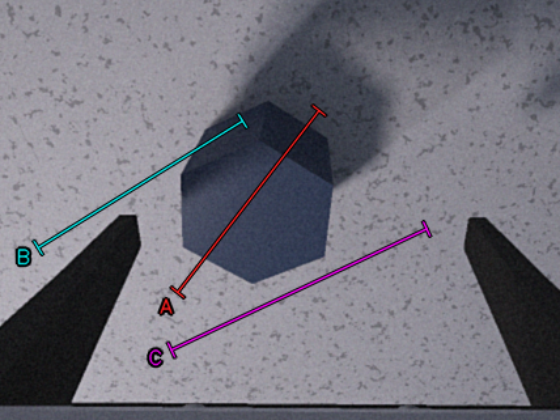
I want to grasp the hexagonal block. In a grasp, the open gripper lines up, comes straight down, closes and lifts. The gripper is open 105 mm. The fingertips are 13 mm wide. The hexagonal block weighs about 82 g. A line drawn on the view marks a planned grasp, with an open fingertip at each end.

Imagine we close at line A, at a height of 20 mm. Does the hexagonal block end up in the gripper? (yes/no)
yes
